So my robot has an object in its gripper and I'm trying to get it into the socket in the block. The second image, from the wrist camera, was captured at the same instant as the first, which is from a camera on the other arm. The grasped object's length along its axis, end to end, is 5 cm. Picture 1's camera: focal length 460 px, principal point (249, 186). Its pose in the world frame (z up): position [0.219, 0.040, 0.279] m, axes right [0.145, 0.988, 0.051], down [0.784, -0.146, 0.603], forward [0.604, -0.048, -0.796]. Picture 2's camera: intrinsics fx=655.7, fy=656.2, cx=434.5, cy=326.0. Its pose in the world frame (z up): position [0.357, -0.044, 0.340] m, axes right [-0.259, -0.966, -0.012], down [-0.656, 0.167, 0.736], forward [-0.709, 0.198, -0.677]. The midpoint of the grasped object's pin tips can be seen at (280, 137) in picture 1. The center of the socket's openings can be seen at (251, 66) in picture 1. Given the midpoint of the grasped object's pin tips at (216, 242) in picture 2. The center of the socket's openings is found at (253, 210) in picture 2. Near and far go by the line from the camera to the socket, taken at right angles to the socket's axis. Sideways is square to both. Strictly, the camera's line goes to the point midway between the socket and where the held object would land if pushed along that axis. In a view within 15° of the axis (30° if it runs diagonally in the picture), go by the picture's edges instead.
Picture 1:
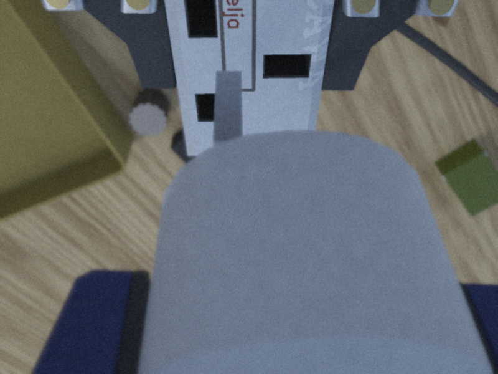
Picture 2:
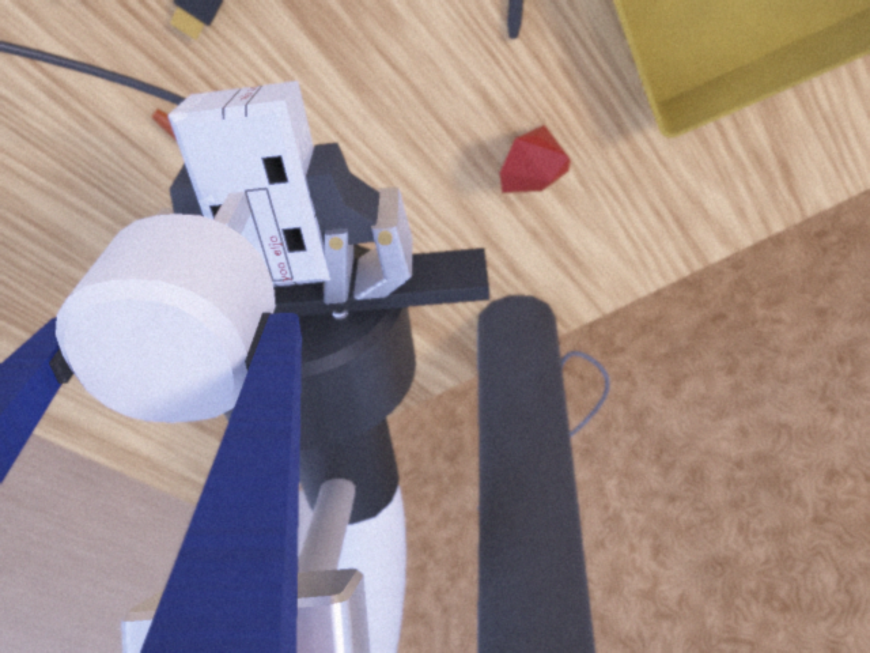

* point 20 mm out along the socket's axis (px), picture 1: (253, 132)
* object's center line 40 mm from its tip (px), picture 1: (302, 352)
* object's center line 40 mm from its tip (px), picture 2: (166, 336)
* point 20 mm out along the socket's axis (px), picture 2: (235, 241)
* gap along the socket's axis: 20.8 mm
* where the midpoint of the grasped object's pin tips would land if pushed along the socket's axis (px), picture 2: (235, 209)
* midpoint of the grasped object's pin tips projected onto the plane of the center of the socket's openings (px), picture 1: (274, 69)

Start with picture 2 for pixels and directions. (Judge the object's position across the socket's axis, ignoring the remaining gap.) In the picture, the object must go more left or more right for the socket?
More right

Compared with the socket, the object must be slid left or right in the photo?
Right

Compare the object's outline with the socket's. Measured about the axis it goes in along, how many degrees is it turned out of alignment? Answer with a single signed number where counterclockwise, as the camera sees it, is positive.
-2 degrees

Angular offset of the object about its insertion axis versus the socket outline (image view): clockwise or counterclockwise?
clockwise

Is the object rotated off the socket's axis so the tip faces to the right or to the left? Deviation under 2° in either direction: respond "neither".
neither

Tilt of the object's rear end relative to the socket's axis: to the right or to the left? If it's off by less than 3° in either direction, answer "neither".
neither

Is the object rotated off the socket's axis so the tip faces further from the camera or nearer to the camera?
nearer

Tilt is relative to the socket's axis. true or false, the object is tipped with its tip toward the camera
true
